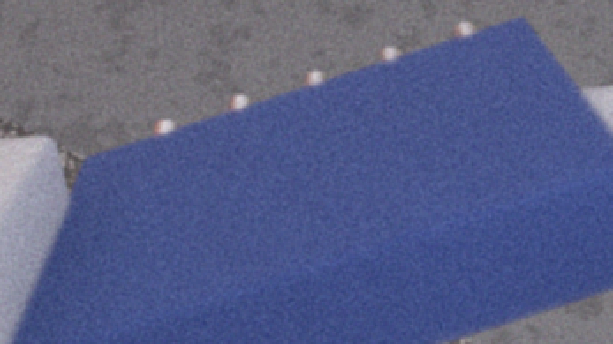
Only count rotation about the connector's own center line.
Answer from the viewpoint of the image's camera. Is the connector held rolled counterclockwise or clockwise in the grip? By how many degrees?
counterclockwise, 14°
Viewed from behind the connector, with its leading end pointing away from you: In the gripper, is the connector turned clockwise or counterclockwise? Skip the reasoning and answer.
counterclockwise
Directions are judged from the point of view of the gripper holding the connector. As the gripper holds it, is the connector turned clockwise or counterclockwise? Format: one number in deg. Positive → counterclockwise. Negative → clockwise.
14
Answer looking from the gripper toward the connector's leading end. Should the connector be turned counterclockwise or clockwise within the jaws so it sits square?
clockwise
